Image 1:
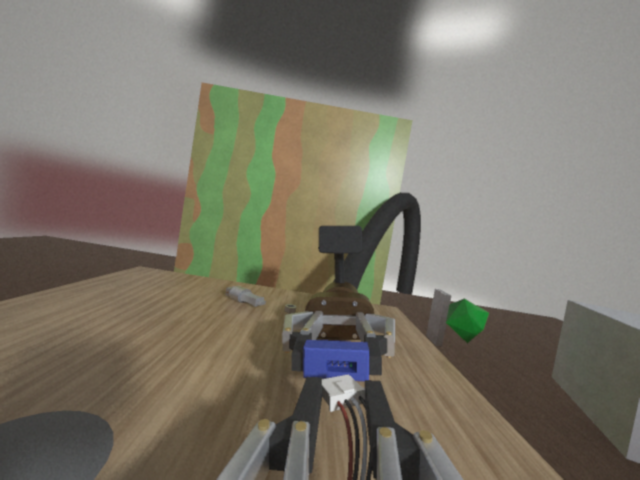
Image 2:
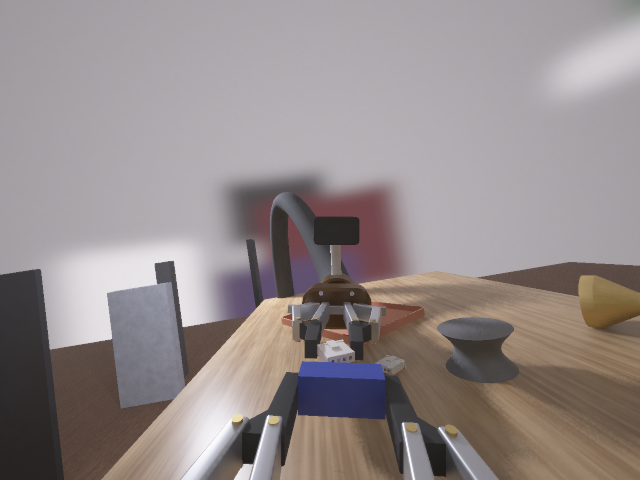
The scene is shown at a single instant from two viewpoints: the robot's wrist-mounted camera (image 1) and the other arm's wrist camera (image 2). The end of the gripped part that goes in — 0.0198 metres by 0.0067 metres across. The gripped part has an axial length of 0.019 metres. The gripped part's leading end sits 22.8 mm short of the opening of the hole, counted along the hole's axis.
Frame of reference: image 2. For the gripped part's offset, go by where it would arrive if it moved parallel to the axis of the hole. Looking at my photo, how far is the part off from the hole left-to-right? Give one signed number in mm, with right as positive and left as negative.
+4.3 mm
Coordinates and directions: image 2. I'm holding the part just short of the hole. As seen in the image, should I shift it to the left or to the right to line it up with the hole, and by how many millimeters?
To the left, 4.3 mm
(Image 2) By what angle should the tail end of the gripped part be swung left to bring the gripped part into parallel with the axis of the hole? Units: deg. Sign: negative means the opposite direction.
-27
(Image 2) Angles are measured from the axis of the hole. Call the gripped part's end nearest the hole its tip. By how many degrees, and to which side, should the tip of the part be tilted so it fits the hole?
27° to the left
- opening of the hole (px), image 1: (341, 366)
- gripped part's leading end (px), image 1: (333, 383)
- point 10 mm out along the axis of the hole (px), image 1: (341, 373)
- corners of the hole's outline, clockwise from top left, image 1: (326, 360), (357, 361), (357, 373), (326, 371)
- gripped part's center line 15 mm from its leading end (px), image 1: (345, 396)
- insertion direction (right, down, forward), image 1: [0.09, 0.04, 1.00]
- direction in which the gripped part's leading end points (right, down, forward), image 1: [-0.38, 0.05, 0.92]
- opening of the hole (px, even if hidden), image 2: (334, 380)
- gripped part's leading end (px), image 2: (341, 359)
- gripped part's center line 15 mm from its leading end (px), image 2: (331, 349)
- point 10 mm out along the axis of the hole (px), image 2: (334, 370)
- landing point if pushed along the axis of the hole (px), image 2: (342, 380)
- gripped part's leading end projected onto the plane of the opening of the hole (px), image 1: (335, 365)
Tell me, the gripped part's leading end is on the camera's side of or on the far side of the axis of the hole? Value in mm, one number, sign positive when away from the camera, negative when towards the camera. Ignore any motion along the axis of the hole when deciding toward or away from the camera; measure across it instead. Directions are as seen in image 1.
-0.2
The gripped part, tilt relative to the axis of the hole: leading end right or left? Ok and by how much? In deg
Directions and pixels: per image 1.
left, 27 degrees
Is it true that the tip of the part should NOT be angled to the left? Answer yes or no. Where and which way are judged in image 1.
yes
